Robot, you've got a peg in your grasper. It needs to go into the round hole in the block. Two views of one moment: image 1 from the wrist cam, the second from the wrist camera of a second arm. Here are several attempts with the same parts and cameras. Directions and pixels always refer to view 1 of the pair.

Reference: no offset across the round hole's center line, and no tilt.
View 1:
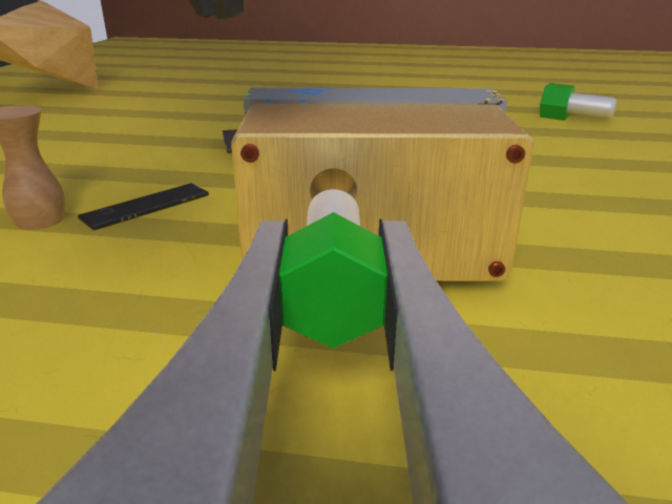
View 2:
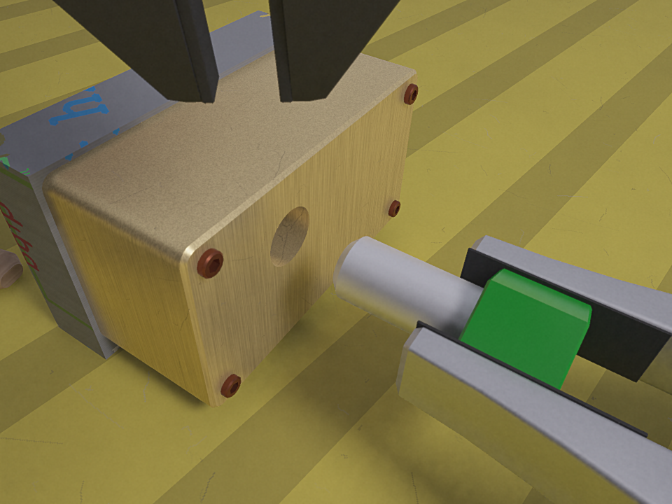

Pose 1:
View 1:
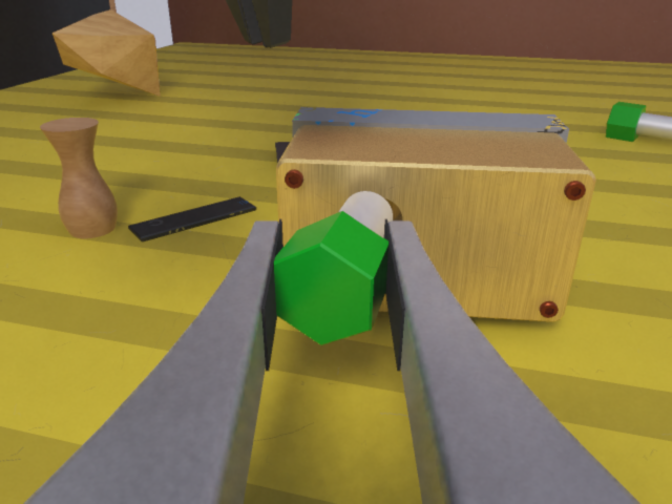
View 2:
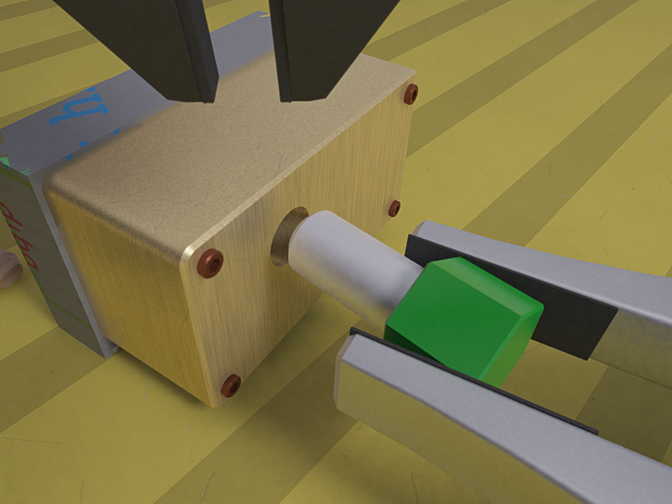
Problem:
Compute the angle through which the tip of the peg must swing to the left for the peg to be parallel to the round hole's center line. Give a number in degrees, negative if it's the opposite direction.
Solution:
+10

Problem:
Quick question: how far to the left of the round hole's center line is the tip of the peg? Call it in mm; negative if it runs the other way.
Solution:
+2.8

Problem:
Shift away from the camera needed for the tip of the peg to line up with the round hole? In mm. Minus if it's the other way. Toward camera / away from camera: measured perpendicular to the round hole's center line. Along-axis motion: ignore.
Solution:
+4.8
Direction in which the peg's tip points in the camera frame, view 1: [0.27, -0.44, 0.86]

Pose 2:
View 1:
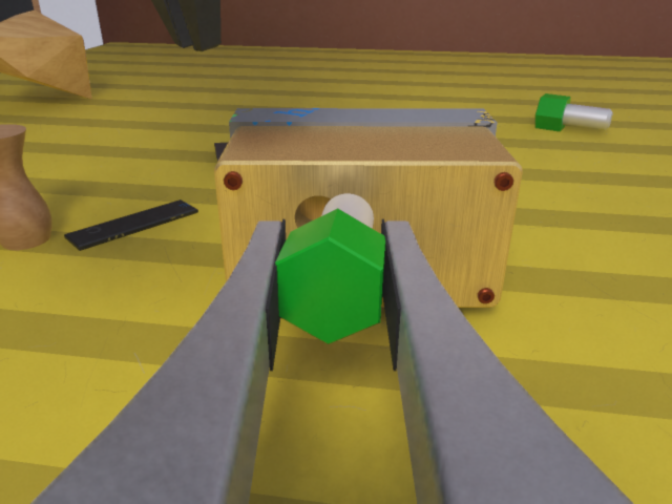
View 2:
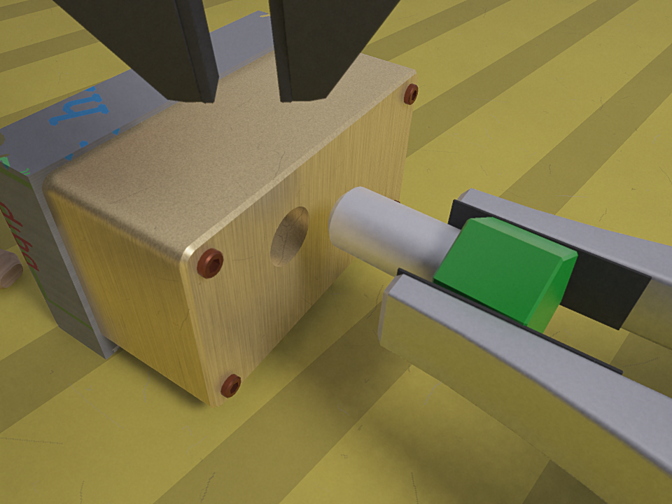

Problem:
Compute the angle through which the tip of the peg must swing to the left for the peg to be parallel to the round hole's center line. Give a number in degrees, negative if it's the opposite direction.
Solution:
+7

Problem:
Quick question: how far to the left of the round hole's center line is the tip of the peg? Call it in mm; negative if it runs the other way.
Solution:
-8.7

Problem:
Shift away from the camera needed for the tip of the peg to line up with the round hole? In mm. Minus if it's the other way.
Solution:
+4.5
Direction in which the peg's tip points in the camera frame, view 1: [0.11, -0.41, 0.91]

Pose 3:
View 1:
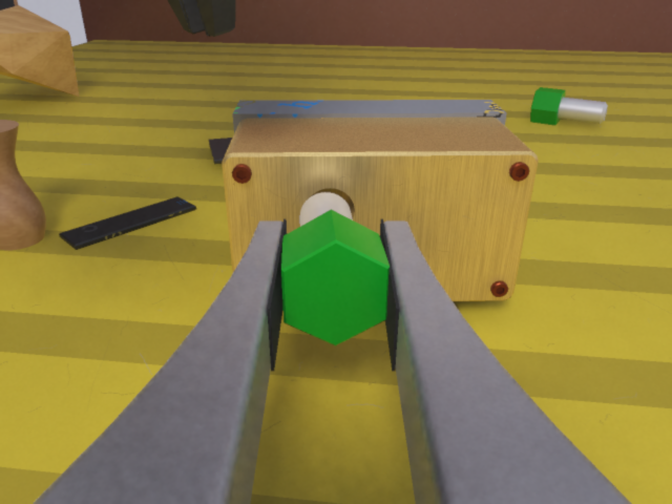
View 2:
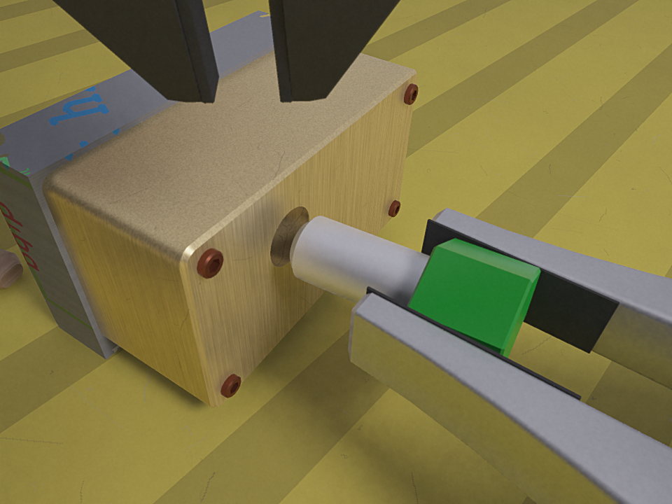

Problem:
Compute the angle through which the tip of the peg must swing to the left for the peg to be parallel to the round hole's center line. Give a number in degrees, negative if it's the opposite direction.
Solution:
-2

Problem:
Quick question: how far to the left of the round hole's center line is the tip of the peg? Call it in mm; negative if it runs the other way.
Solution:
+1.4

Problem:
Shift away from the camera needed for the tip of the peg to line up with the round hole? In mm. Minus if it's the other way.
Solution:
+1.3
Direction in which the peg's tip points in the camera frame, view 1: [-0.07, -0.43, 0.90]
